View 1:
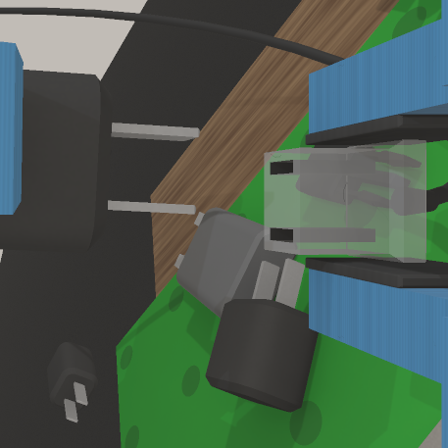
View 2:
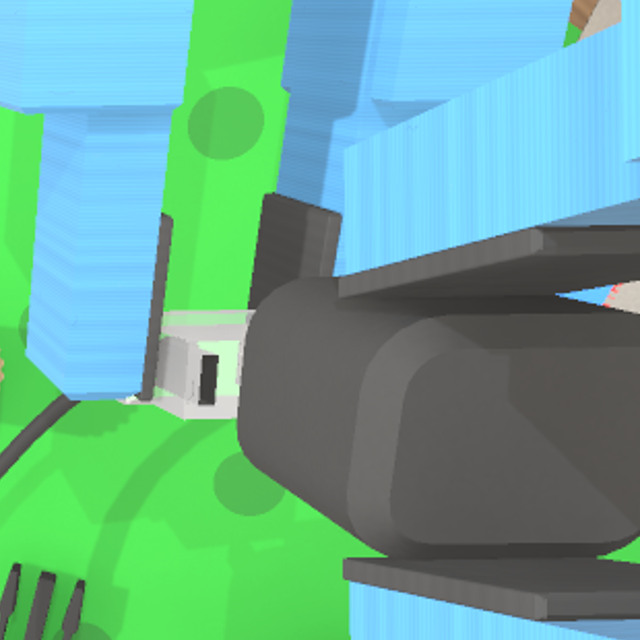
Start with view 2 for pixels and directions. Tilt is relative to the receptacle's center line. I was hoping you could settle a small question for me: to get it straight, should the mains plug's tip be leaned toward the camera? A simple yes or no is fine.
Yes

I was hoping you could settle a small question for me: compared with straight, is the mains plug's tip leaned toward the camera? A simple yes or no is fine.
No

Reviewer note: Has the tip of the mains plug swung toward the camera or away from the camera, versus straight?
The tip has swung 2.1° away from the camera.

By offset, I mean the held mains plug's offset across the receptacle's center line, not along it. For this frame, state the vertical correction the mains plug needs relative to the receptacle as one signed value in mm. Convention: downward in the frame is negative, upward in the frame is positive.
-6 mm

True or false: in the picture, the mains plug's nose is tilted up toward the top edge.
True

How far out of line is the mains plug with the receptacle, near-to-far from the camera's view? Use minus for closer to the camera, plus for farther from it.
-7 mm

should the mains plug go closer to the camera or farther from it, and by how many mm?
farther from the camera, 7 mm

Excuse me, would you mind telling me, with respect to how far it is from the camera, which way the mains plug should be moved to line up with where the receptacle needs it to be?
Farther from the camera
